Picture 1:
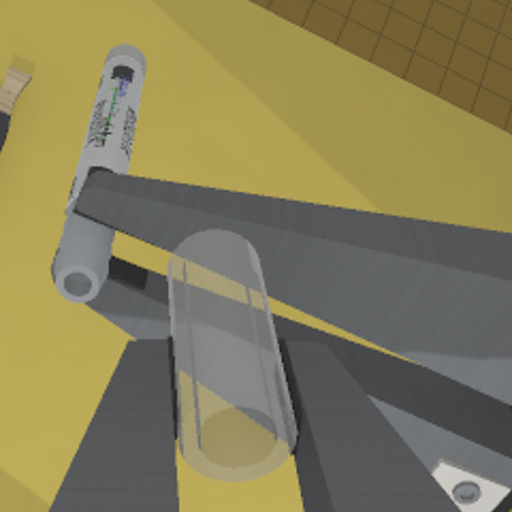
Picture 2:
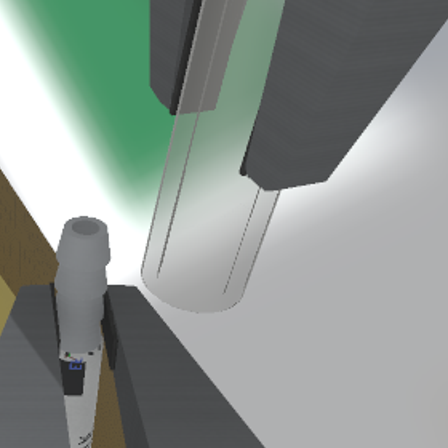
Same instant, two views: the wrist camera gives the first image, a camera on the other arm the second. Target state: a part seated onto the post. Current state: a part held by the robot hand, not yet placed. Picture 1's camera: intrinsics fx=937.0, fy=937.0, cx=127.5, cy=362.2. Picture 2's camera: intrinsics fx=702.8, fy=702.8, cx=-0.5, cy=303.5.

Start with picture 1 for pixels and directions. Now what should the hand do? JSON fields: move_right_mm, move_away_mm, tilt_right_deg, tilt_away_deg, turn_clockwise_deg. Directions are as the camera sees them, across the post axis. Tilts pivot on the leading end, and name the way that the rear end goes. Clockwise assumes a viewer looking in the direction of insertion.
{"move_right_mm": -24.2, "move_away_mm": 8.2, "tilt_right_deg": -4, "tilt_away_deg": 2, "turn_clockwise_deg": 0}
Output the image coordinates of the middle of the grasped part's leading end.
x=213, y=269
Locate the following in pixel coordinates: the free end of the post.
x=77, y=284
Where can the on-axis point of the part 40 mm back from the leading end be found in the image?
x=233, y=409
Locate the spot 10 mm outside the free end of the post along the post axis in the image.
x=71, y=314
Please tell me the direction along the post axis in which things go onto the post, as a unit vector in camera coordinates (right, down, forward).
[0.07, -0.60, 0.80]
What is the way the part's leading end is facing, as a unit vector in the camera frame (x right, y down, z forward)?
[0.00, -0.58, 0.81]
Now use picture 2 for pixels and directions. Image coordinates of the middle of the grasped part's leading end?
x=191, y=280
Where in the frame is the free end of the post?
x=85, y=227
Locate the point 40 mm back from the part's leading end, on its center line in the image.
x=266, y=27
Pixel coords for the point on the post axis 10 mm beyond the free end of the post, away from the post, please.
x=89, y=179
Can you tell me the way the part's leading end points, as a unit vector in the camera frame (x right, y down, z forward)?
[-0.05, 0.75, 0.66]
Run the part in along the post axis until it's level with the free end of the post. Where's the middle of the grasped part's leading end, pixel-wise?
x=188, y=295
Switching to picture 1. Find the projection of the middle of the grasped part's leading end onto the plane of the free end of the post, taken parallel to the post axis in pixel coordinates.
x=213, y=260
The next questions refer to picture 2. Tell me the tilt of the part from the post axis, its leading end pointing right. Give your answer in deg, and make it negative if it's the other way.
-3
